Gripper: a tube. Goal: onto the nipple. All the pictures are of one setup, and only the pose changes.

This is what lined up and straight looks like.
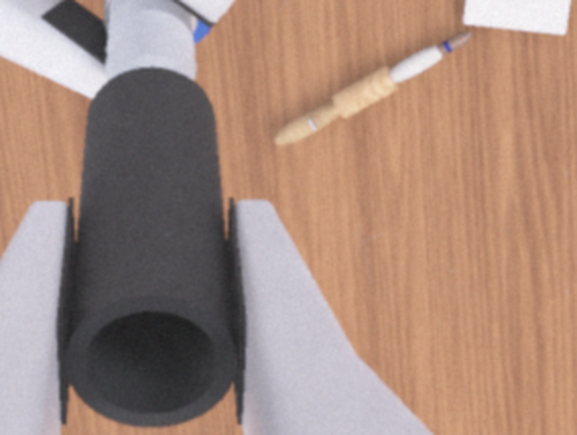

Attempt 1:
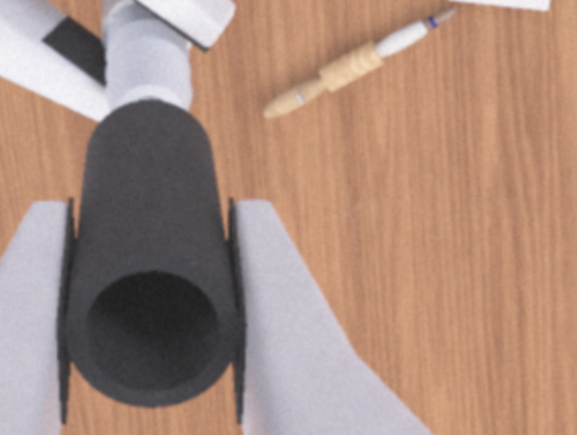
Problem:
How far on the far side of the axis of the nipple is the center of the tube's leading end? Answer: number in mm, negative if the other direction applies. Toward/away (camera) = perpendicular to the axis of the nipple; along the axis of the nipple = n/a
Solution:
-2.9

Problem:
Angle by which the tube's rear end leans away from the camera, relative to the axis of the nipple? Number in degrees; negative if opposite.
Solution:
-14
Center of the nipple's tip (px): (149, 114)
